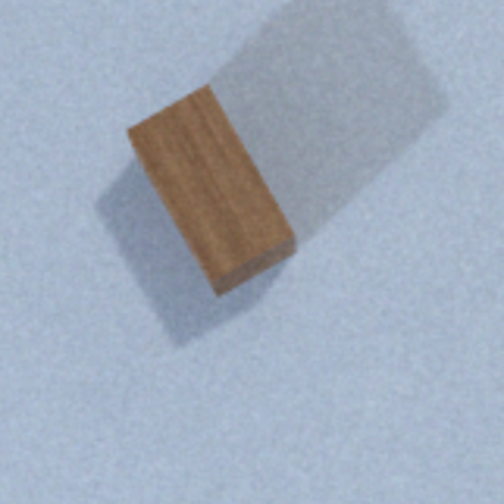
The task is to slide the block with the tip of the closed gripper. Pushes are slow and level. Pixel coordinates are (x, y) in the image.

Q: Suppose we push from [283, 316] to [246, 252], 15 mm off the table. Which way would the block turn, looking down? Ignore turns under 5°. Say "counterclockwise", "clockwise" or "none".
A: none
